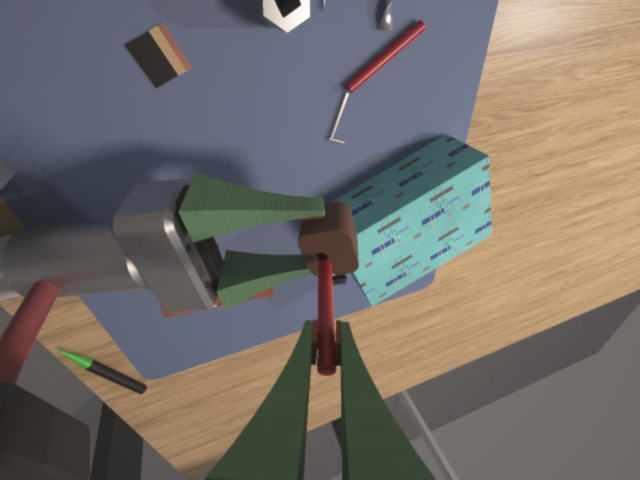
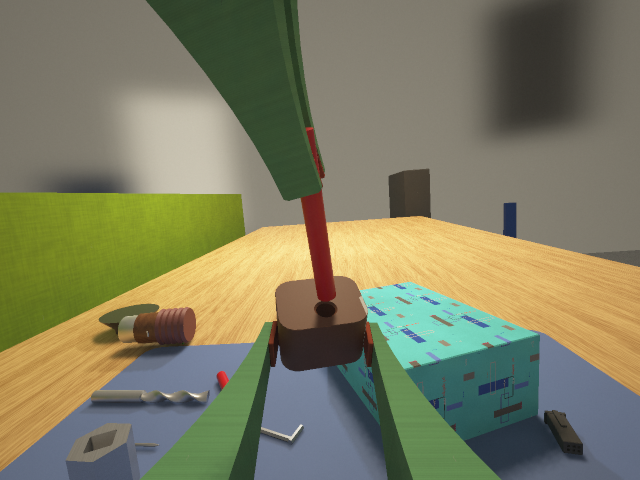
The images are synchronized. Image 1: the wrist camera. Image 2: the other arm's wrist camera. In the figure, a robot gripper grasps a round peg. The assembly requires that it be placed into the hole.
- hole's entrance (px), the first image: (320, 258)

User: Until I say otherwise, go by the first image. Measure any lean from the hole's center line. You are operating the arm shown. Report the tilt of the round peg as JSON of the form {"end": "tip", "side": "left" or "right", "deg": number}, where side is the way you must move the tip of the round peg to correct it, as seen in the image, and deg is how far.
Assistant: {"end": "tip", "side": "right", "deg": 3}

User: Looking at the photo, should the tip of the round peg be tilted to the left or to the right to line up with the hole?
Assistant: To the right.
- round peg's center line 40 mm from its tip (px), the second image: (313, 212)
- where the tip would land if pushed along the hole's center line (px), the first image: (325, 258)
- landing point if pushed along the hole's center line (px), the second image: (326, 304)

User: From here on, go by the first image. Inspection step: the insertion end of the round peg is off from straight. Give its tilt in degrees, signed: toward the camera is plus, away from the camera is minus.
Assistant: -9°
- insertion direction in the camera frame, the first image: [0.05, -0.70, 0.71]
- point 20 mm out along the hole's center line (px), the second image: (327, 272)
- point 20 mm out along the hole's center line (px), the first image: (318, 284)
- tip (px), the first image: (324, 264)
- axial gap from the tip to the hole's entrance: 5 mm
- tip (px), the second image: (326, 295)
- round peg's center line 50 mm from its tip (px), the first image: (326, 332)
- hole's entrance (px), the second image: (325, 308)

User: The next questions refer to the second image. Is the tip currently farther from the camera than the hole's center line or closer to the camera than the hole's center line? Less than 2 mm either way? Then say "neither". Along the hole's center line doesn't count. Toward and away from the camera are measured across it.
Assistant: farther

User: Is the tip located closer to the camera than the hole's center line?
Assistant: no
